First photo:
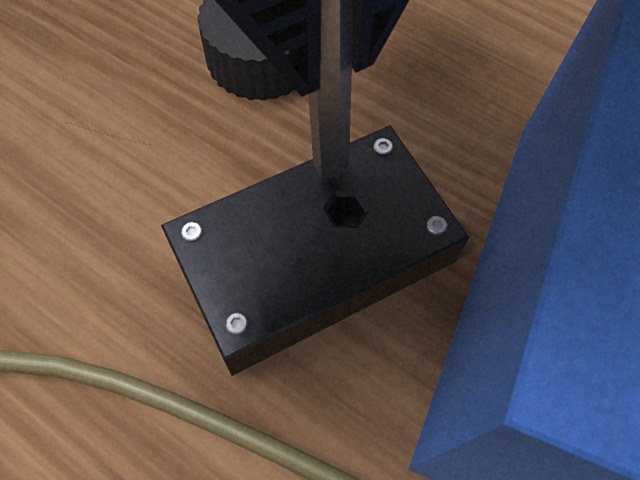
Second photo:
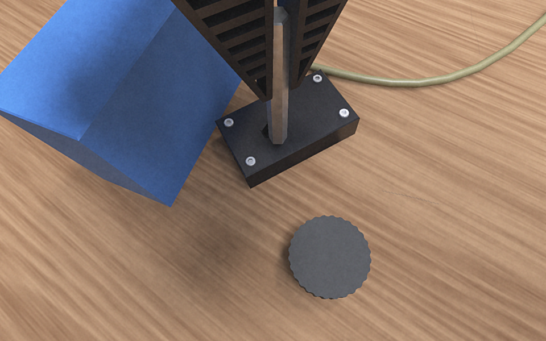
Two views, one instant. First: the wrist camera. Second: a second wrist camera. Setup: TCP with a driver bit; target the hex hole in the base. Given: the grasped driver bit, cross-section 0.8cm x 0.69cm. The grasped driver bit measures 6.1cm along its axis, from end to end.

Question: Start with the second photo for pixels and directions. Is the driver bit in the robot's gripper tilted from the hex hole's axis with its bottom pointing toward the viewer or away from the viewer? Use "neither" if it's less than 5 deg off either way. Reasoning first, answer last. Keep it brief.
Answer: Bottom at [278, 137]
50 mm back along its center line: [275, 47]
If it were straight, that would be at [266, 51]
The difference has a component of 2.2 px away from the viewer
At about 2.62 px/mm, that's 2.2 / 2.62 = 0.8 mm
Its upper end leans asin(0.8 / 50) = 1° that way, so its bottom points toward the viewer
Answer: neither

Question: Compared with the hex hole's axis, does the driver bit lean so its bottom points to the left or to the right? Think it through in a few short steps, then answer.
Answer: Bottom at [278, 137]
50 mm back along its center line: [275, 47]
If it were straight, that would be at [266, 51]
The difference has a component of 9.7 px to the right
At about 3.46 px/mm, that's 9.7 / 3.46 = 2.8 mm
Its upper end leans asin(2.8 / 50) = 3° that way, so its bottom points to the left
Answer: Left

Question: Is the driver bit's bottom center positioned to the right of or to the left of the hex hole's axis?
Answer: Right

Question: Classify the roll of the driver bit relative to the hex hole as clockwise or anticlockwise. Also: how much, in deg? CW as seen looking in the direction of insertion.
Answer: 0 deg

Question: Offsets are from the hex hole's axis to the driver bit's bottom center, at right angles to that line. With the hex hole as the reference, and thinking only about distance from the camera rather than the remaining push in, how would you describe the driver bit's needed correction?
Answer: Further from the camera

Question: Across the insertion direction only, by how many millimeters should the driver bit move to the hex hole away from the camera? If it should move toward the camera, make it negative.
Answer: +8.3 mm
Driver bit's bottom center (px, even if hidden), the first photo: [331, 165]
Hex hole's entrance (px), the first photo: [346, 209]
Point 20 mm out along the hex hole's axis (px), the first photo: [352, 161]
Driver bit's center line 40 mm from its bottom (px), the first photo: [328, 37]
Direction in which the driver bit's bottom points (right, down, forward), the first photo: [0.03, 0.41, 0.91]
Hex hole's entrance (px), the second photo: [270, 129]
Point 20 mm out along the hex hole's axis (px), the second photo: [266, 103]
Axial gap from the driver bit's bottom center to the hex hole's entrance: 5.8 mm
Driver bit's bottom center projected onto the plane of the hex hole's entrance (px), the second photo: [278, 143]
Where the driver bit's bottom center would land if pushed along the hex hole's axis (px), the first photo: [330, 179]

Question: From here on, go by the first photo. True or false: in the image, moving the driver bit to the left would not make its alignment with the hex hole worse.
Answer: False

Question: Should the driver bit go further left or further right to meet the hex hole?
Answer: right
